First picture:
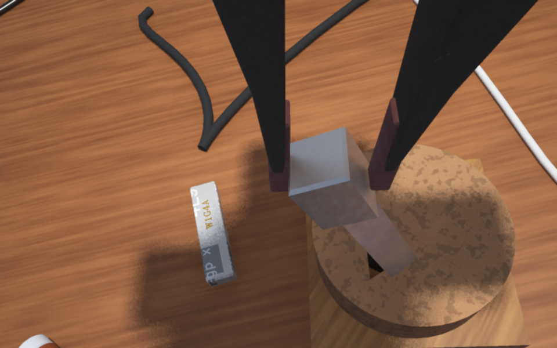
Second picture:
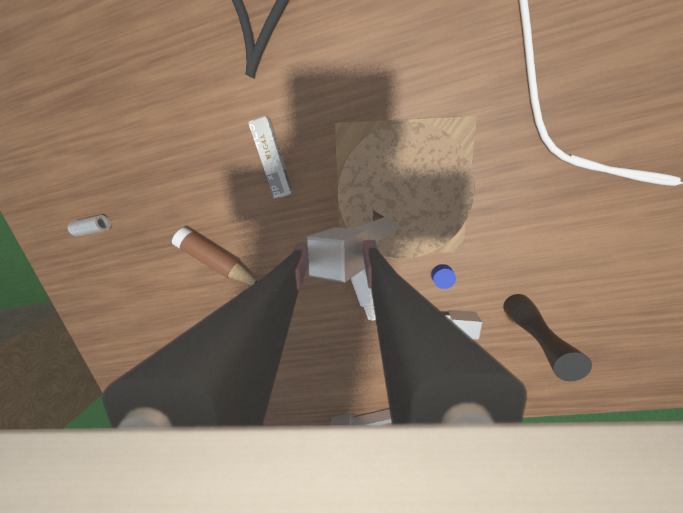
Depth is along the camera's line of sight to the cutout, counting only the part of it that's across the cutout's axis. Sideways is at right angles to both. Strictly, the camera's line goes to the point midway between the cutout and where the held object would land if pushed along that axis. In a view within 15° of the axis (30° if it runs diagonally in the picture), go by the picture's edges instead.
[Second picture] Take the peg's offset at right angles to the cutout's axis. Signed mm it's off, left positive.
-7.4 mm
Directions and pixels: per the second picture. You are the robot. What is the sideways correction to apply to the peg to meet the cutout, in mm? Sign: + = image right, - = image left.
-7.4 mm
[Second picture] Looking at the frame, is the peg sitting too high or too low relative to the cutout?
Too low
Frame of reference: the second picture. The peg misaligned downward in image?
Yes
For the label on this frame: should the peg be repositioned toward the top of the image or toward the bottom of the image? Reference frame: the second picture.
Top
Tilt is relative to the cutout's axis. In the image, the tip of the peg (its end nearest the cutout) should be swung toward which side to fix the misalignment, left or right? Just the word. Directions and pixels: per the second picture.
left
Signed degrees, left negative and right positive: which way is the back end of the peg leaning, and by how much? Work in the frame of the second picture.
-20.9°
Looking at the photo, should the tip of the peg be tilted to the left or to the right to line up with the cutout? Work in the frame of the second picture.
To the left.
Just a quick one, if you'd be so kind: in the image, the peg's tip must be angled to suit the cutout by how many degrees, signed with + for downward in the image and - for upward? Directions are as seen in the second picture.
-2.2°
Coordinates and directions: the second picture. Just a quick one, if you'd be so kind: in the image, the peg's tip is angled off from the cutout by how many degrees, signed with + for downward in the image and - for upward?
+2.2°
